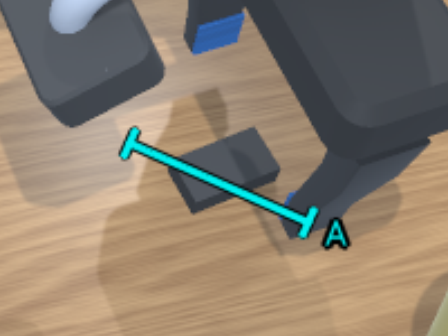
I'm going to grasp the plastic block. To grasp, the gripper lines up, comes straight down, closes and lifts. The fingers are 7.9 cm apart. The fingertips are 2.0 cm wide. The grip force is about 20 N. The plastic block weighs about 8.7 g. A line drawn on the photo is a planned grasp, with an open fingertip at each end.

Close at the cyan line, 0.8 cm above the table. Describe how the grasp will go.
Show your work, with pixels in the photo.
Open fingertips: (129, 143) and (308, 222)
Way in: clear.
The fingers overlap it by 0.3 cm from their tips.
Width at the pads: 3.5 cm
Once gripped, the pads press on it head-on.
Weight: about 8.7 g
Center of mass: (223, 170), 0.8 cm horizontally from the middle of where it's gripped
The pads can hold that.
Answer: It's held firmly, and lifts cleanly.
